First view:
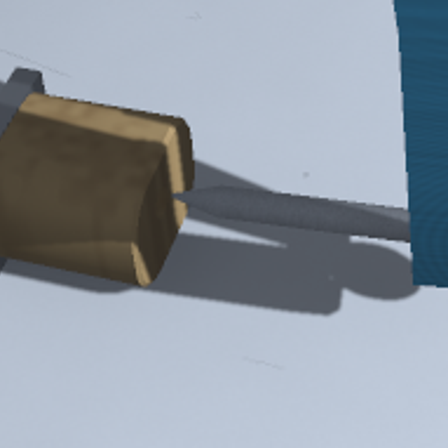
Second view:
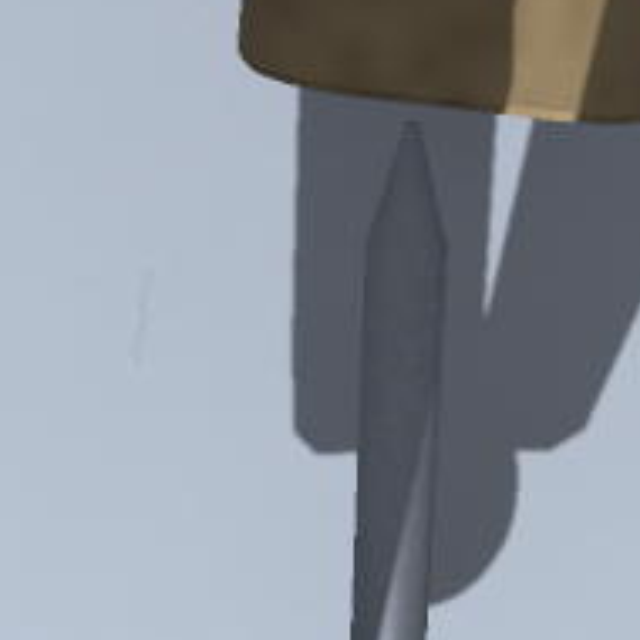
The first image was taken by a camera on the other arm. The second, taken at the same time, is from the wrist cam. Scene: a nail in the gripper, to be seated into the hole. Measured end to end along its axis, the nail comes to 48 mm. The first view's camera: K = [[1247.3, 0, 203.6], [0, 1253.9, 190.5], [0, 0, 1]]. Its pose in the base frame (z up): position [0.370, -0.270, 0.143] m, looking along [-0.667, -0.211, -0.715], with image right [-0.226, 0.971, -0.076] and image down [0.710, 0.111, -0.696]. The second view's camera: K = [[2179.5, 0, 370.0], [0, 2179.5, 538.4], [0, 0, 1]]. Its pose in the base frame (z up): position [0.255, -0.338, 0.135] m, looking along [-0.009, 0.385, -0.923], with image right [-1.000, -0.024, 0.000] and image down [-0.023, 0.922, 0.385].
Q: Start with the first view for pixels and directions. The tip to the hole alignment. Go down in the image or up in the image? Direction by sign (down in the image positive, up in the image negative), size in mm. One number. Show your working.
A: Tip at [172, 195], hole at [162, 202]
Gap along the axis ≈ 2.0 mm
Pushed straight in, it lands at [159, 193]
Its miss has a component of 8.4 px up in the image
Scale that way ≈ 6.92 px/mm
Offset = 8.4 / 6.92 = 1.2 mm
So: 1.2
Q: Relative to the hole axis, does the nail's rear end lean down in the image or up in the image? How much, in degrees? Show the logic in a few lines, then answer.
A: Tip at [172, 195]
30 mm back along its center line: [380, 222]
If it were straight, that would be at [377, 234]
The difference has a component of 12.6 px up in the image
At about 7.27 px/mm, that's 12.6 / 7.27 = 1.7 mm
Its rear end leans asin(1.7 / 30) = 3° that way, so its tip points down in the image
So: Up, 3°
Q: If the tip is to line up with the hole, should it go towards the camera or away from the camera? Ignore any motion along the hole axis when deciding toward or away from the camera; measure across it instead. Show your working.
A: The first view: tip at [172, 195], hole at [162, 202]
The second view: tip at [412, 121], hole at [420, 79]
Let g be the gap along the axis, d the offset away from the first view's camera, and s the offset downward in the first view
s ≈ -1.2 mm
In the first view it looks 1.4 mm out along the axis: 0.95 g + 0.3 d = 1.4
In the second view it looks -0.2 mm across the axis (right is positive): 0.63 d - 0.78 s = -0.2
Solving: g = 2.0 mm, d = -1.8 mm
So: Away
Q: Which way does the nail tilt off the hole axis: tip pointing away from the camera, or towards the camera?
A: Towards
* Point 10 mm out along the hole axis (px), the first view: [227, 214]
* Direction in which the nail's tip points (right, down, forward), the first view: [-0.97, -0.12, 0.22]
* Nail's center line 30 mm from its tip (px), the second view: [389, 612]
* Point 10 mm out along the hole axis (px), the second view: [399, 251]
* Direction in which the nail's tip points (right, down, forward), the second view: [0.04, -0.92, -0.39]
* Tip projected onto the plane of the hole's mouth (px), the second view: [417, 86]
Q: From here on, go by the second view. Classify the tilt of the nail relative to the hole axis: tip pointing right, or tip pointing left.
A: Left
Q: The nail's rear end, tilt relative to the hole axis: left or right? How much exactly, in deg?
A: Right, 4°
